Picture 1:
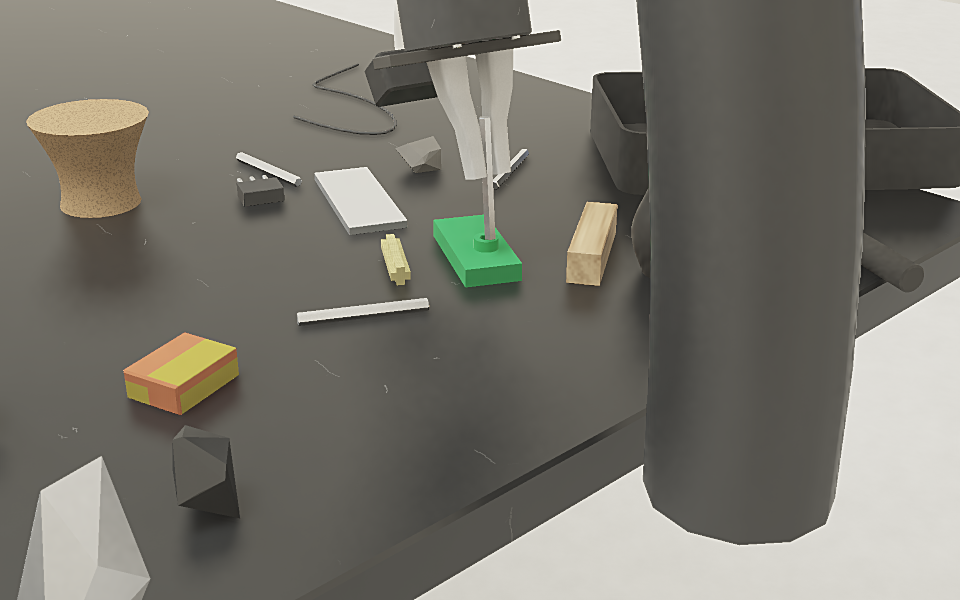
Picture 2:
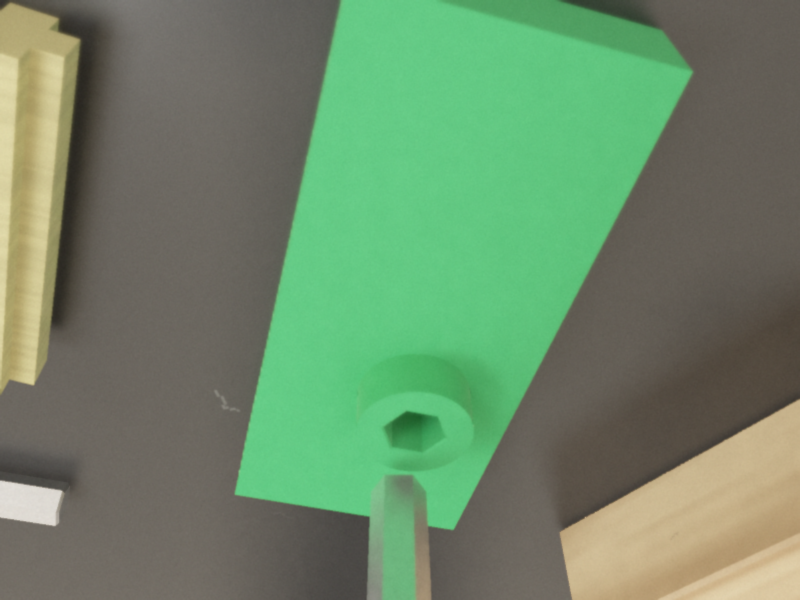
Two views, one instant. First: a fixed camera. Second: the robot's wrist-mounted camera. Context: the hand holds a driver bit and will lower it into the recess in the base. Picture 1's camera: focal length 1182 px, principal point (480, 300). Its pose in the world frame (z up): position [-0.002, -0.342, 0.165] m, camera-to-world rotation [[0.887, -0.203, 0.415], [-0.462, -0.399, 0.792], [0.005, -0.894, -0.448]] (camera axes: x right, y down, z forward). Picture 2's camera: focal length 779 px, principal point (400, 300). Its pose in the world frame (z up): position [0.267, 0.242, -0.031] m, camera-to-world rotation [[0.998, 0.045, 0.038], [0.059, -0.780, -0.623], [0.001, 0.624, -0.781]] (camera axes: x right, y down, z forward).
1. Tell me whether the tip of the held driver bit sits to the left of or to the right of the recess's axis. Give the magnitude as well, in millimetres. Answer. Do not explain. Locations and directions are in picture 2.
left, 1.9 mm

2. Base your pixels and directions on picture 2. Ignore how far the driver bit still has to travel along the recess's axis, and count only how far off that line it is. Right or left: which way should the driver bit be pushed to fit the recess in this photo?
It should be pushed to the right.

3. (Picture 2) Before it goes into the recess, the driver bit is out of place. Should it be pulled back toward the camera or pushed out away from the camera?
Pulled back

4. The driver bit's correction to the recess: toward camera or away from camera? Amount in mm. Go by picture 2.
Toward camera, 7.1 mm.

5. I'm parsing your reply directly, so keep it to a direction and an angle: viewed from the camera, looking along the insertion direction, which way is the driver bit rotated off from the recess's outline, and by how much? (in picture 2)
counterclockwise 15°

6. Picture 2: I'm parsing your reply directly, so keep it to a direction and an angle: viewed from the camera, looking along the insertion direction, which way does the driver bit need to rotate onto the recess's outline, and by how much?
clockwise 15°

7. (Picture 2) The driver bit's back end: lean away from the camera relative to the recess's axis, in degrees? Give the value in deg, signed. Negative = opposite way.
-6

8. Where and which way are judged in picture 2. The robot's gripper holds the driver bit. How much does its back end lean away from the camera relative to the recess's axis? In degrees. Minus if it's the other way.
-6
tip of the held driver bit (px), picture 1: (490, 238)
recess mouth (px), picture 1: (486, 237)
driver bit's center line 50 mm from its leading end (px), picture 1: (485, 147)
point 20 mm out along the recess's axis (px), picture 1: (486, 202)
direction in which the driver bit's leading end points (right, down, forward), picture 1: [0.05, 0.93, 0.36]
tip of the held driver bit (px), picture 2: (398, 489)
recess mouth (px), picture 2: (414, 433)
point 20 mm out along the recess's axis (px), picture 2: (418, 595)
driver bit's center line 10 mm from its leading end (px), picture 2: (398, 559)
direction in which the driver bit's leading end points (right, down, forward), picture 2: [0.00, -0.54, 0.84]
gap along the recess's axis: 2.3 mm
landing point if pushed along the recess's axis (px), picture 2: (398, 473)
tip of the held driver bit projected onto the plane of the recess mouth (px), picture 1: (490, 242)
